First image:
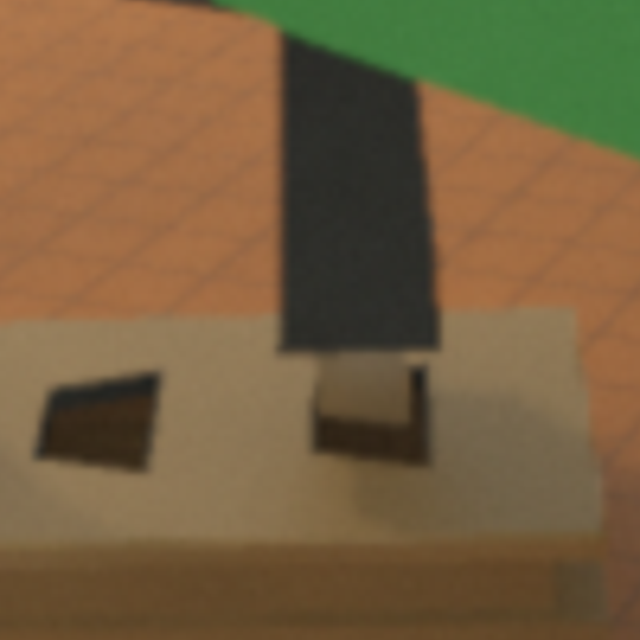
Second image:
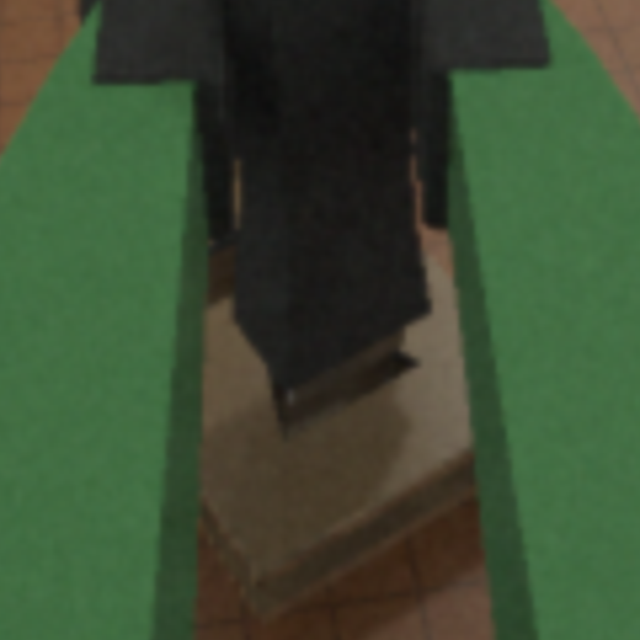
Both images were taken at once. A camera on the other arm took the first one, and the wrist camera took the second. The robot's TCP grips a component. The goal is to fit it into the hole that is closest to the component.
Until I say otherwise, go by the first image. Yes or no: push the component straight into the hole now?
Yes. It's lined up and straight, so push it straight in.
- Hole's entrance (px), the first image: (370, 414)
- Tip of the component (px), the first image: (363, 385)
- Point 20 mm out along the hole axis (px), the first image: (358, 144)
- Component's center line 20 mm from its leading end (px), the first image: (351, 113)
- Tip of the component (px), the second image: (333, 356)
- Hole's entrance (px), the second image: (333, 373)
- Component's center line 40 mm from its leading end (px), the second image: (322, 68)
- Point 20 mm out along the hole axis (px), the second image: (328, 241)
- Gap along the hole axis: 2 mm
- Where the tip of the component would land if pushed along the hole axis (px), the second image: (334, 369)
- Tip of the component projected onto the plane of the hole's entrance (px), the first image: (365, 413)
